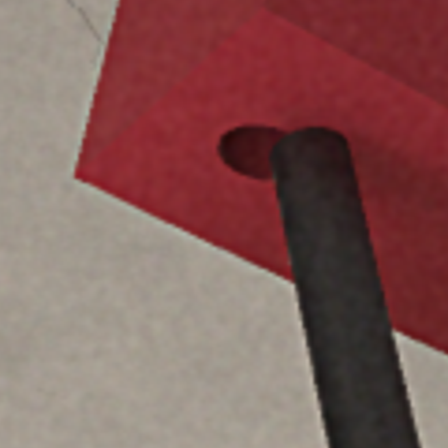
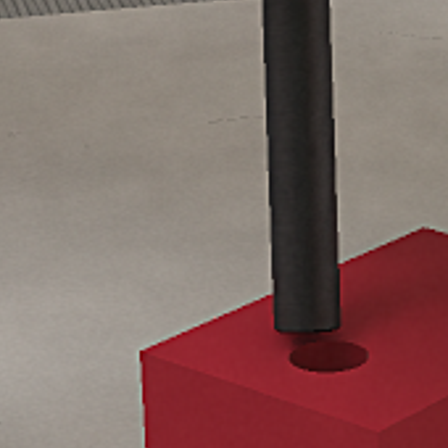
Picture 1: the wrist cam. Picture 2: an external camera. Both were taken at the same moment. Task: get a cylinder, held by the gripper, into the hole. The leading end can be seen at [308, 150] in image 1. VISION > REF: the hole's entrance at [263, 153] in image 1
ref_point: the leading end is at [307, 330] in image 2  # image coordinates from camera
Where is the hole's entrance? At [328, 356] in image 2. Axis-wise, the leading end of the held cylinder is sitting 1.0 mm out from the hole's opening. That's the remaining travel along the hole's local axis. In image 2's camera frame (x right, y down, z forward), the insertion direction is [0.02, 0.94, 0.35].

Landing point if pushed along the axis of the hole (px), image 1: [310, 140]
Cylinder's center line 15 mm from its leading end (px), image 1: [342, 306]
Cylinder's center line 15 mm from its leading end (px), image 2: [302, 171]
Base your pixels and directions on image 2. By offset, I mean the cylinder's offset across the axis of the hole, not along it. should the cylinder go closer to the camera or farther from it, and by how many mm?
closer to the camera, 4 mm
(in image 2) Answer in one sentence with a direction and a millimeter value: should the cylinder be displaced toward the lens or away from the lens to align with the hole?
It should be displaced 4 mm toward the lens.
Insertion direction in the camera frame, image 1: [0.09, -0.73, 0.67]
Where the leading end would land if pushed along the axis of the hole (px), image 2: [308, 340]
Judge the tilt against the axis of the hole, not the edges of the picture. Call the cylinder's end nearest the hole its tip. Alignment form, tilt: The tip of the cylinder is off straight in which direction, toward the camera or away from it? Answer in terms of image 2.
The tip is off straight by 17° toward the camera.
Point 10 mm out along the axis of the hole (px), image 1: [244, 257]
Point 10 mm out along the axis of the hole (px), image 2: [325, 255]
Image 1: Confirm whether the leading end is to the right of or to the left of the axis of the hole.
Right
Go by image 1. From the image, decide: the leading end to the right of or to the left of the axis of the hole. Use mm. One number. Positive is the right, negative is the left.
3
